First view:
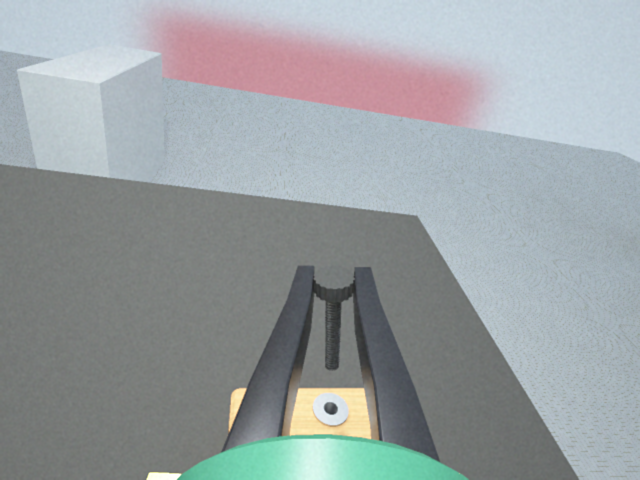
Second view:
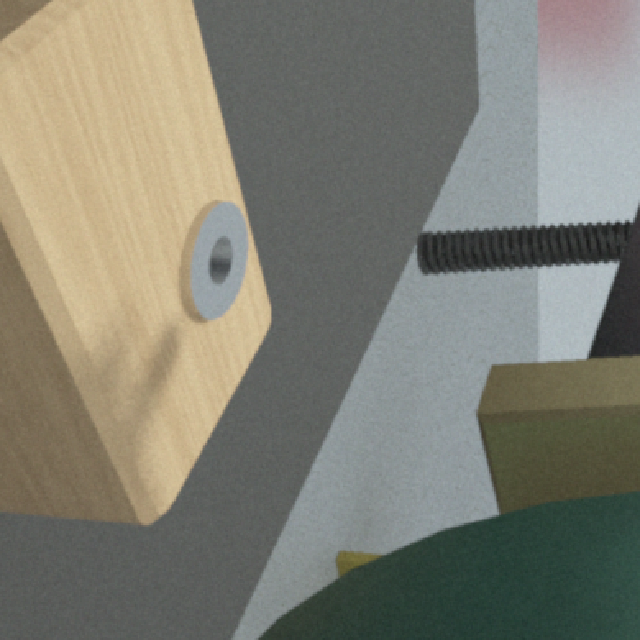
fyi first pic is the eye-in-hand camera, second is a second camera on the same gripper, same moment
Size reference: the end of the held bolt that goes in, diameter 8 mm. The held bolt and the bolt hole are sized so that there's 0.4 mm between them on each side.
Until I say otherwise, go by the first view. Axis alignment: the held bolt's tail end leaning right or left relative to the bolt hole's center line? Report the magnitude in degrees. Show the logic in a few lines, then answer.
Leading end at [331, 365]
50 mm back along its center line: [333, 290]
If it were straight, that would be at [352, 293]
The difference has a component of 18.5 px left
At about 2.13 px/mm, that's 18.5 / 2.13 = 8.7 mm
Its tail end leans asin(8.7 / 50) = 10° that way, so its leading end points right
So: Left, 10°
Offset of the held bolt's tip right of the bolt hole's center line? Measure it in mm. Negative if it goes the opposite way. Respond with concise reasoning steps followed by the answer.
Leading end at [331, 365], bolt hole at [330, 408]
Gap along the axis ≈ 36.5 mm
Pushed straight in, it lands at [320, 408]
Its miss has a component of 10.4 px left
Scale that way ≈ 1.73 px/mm
Offset = 10.4 / 1.73 = 6.0 mm
So: -6.0
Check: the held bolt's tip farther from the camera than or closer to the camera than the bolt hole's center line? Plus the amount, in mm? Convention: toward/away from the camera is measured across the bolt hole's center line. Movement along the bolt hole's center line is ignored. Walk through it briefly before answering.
The first view: leading end at [331, 365], bolt hole at [330, 408]
The second view: leading end at [423, 253], bolt hole at [221, 260]
Let g be the gap along the axis, d the offset away from the first view's camera, and s the offset to the right in the first view
s ≈ -6.0 mm
In the first view it looks 20.2 mm out along the axis: 0.61 g + 0.8 d + 0.02 s = 20.2
In the second view it looks 31.4 mm out along the axis: 0.91 g + 0.39 d + 0.15 s = 31.4
Solving: g = 36.6 mm, d = -2.5 mm
So: Closer, 2.5 mm
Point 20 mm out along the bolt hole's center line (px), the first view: [337, 385]
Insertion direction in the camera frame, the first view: [-0.17, 0.84, 0.51]
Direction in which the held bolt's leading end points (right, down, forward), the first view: [0.00, 0.87, 0.49]
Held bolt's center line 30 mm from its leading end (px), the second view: [592, 243]
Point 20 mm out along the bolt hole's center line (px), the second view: [333, 271]
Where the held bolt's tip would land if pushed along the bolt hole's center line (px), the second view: [213, 232]
